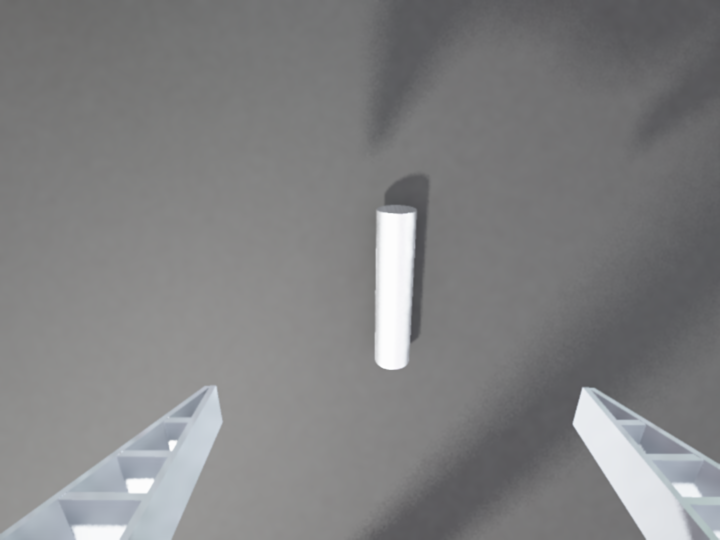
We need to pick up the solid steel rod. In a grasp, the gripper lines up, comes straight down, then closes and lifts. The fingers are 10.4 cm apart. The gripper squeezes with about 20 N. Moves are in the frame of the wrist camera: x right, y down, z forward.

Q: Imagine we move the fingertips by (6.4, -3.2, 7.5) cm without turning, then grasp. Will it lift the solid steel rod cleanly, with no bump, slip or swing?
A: No.
